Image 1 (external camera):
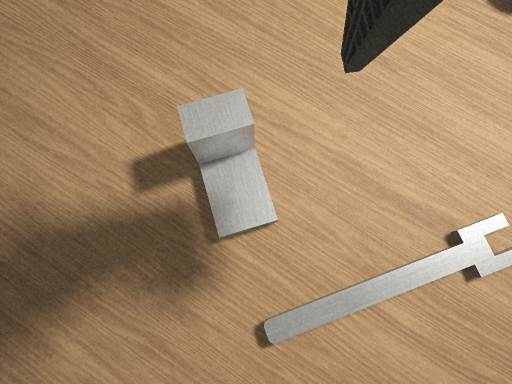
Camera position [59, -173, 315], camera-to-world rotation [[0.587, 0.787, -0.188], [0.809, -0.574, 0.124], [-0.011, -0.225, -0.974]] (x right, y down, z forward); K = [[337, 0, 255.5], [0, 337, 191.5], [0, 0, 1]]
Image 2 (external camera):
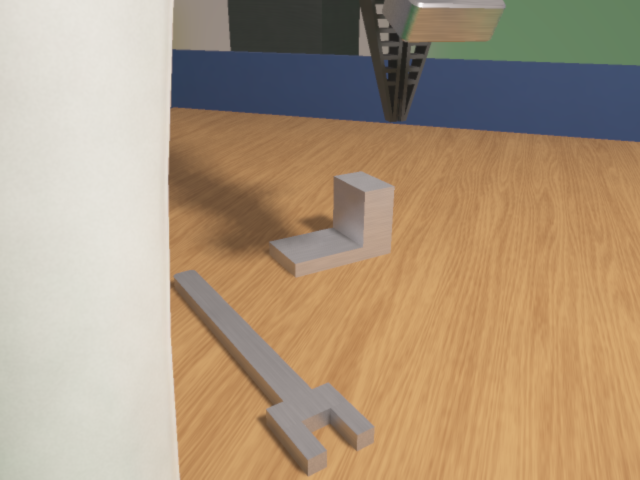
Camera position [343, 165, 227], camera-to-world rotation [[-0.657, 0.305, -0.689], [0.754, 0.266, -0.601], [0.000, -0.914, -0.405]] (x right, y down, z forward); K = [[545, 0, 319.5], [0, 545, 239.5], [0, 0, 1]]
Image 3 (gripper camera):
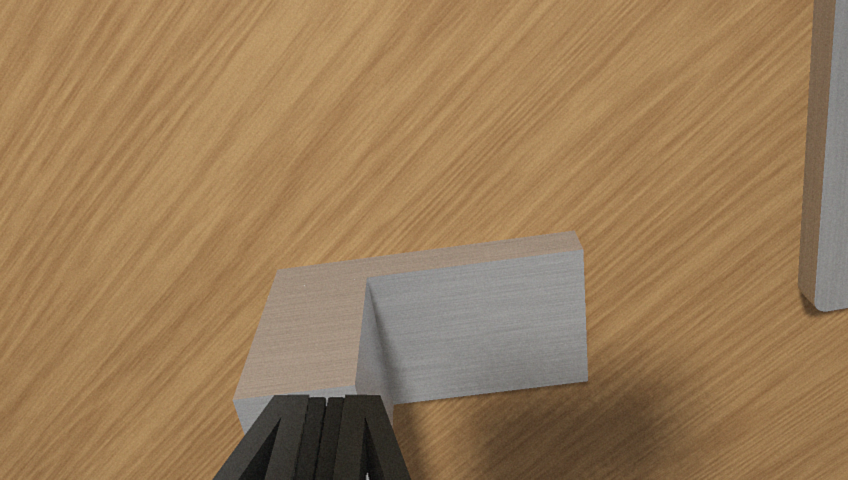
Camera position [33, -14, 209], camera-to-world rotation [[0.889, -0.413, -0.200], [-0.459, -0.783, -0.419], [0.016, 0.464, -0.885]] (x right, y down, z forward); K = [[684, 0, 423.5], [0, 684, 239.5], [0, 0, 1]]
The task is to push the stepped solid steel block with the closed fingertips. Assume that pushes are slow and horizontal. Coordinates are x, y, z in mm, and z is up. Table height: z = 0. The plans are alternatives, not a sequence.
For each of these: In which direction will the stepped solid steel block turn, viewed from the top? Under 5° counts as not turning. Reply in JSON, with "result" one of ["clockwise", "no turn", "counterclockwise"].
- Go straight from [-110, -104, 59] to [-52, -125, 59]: {"result": "clockwise"}
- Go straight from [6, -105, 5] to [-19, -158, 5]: {"result": "clockwise"}
